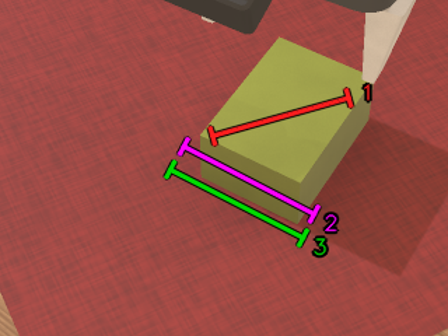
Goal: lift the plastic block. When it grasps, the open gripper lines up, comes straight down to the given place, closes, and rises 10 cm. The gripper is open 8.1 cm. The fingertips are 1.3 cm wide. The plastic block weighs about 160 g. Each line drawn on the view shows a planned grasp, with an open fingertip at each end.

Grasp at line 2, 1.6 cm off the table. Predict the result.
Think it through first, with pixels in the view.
Open fingertips: (183, 146) and (314, 214)
Way in: clear.
The fingers overlap it by 2.0 cm from their tips.
Width at the pads: 5.9 cm
Once gripped, the pads press on it head-on.
Weight: about 160 g
Center of mass: (288, 127), 4.0 cm horizontally from the middle of where it's gripped
The pads can hold that.
Answer: It's held firmly, and lifts cleanly.
